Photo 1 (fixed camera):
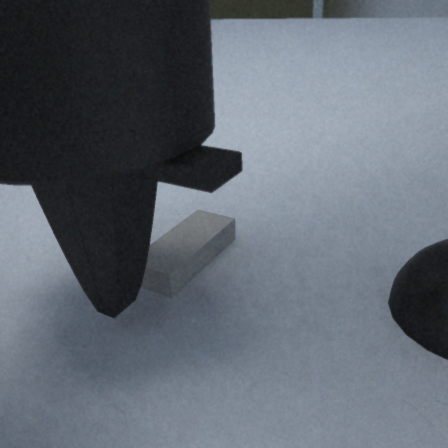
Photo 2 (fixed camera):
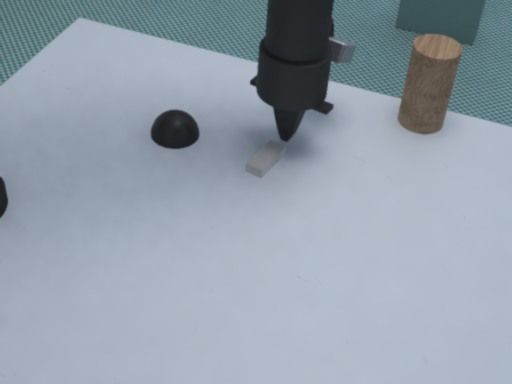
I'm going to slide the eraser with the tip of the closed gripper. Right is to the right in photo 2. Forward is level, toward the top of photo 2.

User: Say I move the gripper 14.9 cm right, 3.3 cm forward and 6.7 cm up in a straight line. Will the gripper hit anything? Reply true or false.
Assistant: true
